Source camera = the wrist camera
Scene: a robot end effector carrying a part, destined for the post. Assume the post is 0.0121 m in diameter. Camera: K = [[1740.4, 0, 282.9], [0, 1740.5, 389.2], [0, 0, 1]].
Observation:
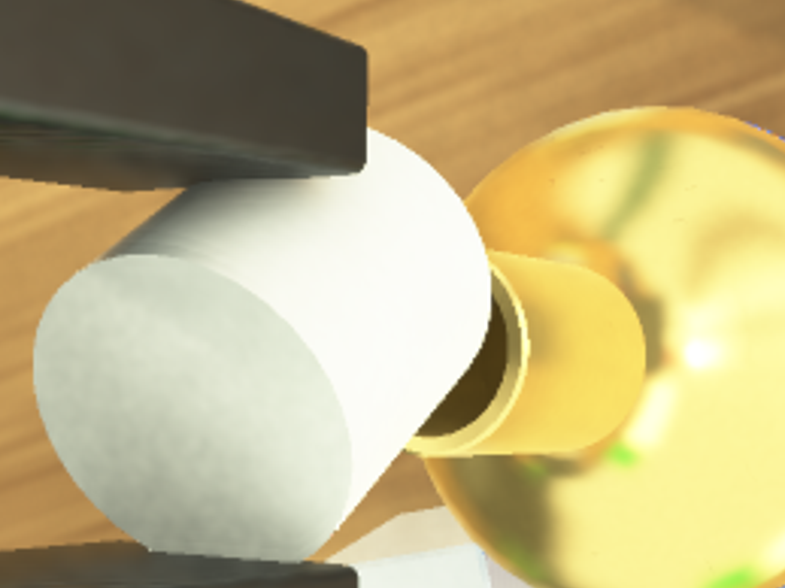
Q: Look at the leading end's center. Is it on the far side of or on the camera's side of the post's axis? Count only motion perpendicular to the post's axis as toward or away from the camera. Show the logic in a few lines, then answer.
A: Leading end at (345, 266), post at (428, 349)
Gap along the axis ≈ 8.4 mm
Pushed straight on, it lands at (422, 277)
Its miss has a component of 13.3 px away from the camera
Scale that way ≈ 15.68 px/mm
Offset = 13.3 / 15.68 = 0.8 mm
Final answer: Far side
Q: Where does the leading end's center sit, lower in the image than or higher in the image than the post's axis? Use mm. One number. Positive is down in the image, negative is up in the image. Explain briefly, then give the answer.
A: Leading end at (345, 266), post at (428, 349)
Gap along the axis ≈ 8.4 mm
Pushed straight on, it lands at (422, 277)
Its miss has a component of 70.5 px up in the image
Scale that way ≈ 17.86 px/mm
Offset = 70.5 / 17.86 = 3.9 mm
Final answer: -3.9
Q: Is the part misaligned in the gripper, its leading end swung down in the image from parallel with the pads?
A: No
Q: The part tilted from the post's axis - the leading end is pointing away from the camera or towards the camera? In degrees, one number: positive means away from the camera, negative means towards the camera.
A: 6
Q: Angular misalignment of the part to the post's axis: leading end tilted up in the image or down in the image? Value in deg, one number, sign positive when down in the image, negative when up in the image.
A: -28
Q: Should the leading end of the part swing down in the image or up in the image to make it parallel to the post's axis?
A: Down
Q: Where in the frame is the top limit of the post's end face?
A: (439, 241)
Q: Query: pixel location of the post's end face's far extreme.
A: (336, 338)
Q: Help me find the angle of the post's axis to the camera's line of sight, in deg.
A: 29°
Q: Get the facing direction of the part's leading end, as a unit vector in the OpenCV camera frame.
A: [0.45, -0.47, 0.76]
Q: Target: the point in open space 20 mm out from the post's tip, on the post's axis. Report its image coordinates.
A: (221, 335)
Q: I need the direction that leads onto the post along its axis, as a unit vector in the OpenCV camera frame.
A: [0.55, 0.01, 0.84]
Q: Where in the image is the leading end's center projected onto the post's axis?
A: (350, 343)
